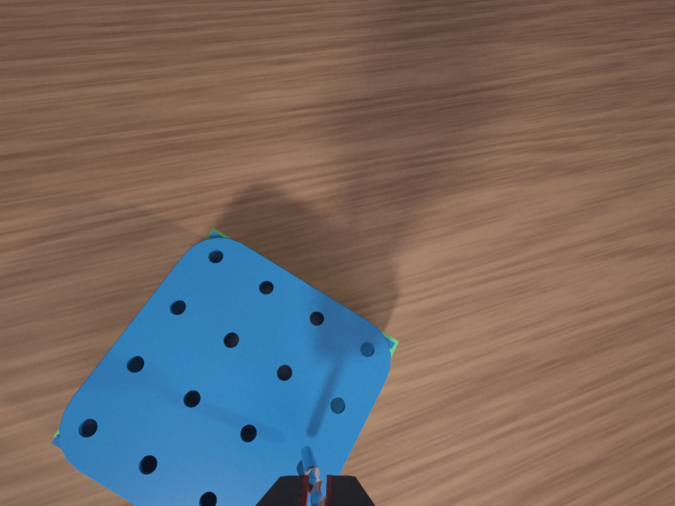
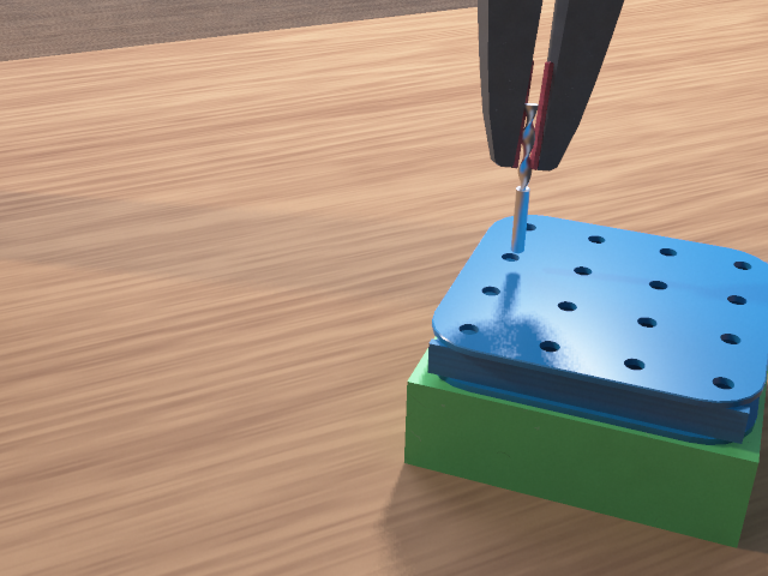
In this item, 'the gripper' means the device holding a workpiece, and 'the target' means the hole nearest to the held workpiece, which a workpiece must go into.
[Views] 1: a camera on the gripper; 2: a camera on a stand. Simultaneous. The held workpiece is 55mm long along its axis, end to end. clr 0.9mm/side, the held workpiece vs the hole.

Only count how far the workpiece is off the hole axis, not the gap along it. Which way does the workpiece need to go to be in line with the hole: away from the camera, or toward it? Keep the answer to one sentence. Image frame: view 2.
It needs to go away from the camera.
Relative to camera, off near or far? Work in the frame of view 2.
Near
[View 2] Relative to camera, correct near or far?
Far
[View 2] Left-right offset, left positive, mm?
-2.2 mm
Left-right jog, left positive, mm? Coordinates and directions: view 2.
2.2 mm
